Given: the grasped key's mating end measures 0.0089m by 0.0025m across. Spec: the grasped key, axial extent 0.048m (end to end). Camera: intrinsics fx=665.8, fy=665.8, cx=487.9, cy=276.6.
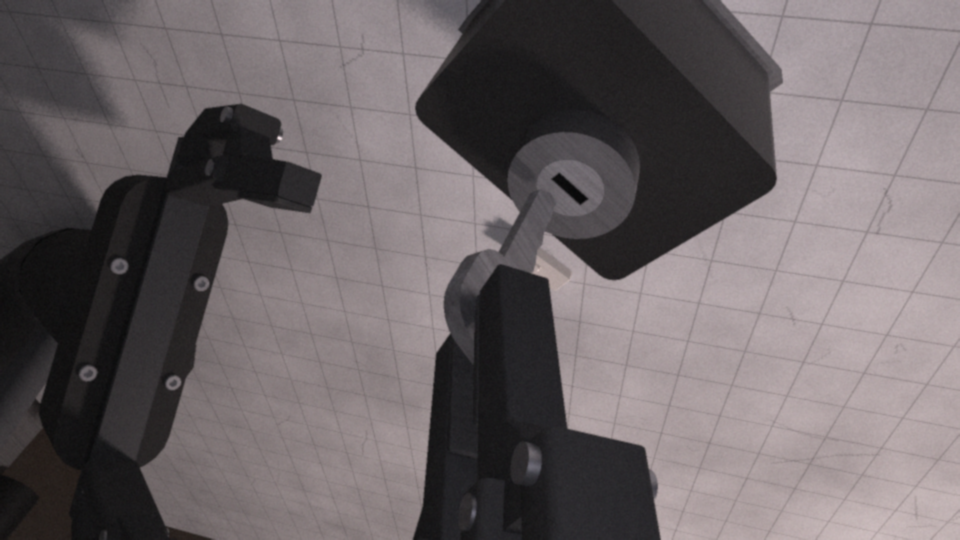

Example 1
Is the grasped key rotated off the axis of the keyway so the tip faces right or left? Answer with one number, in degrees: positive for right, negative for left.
+4.8
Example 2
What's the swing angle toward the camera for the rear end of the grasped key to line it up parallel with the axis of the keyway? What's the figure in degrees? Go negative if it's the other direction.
-2.1
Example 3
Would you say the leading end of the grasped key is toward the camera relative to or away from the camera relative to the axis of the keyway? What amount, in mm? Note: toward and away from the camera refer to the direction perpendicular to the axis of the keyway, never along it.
away, 2.5 mm
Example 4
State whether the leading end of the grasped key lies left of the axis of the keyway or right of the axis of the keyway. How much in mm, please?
left, 3.6 mm
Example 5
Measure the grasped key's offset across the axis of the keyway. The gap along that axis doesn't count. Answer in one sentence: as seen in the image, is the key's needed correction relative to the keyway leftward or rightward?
Its needed correction is rightward.
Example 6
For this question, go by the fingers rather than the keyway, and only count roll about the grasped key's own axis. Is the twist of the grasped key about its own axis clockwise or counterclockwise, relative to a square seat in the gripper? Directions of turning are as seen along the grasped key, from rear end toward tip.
clockwise
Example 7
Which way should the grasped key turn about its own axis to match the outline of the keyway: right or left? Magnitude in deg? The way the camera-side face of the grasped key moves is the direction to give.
left, 16.6 deg
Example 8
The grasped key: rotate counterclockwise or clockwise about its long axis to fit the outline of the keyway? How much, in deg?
counterclockwise, 16.6 deg
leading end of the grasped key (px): [549, 199]
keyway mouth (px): [569, 188]
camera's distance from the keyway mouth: 14.8 cm
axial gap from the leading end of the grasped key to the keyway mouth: 2.6 mm
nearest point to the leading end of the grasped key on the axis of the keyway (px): [567, 195]
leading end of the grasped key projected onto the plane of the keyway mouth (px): [551, 192]
